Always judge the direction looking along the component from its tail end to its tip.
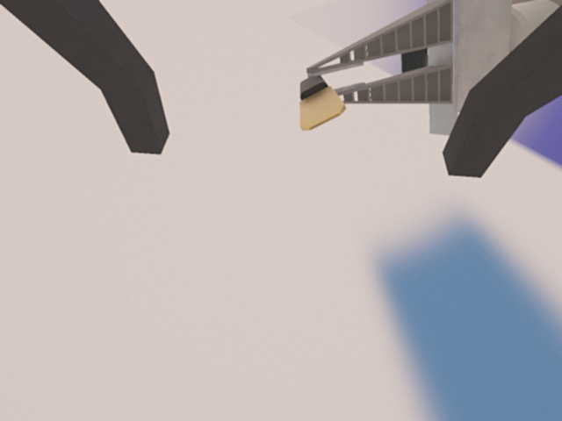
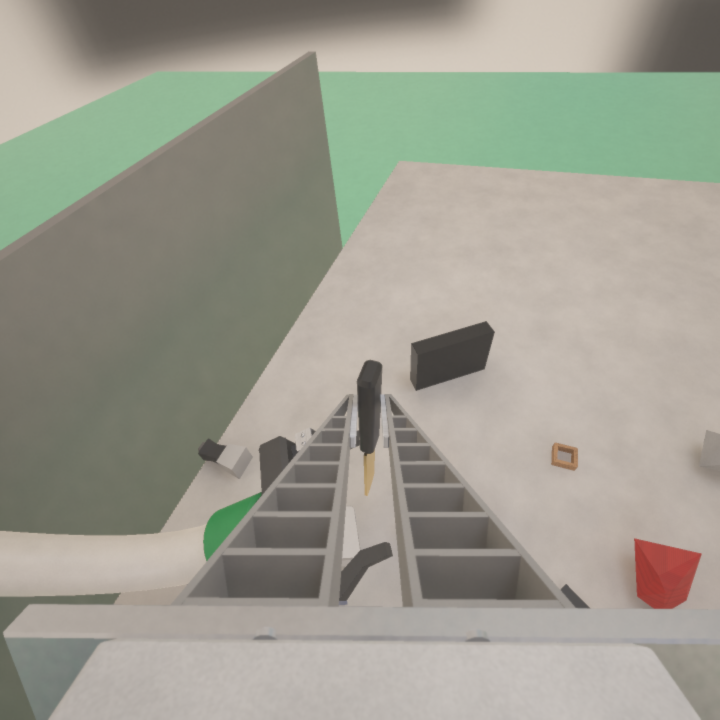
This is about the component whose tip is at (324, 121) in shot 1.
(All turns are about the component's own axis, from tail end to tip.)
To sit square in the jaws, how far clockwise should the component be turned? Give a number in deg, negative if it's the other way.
-18
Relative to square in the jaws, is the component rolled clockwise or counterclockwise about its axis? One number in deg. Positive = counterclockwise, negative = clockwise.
-18
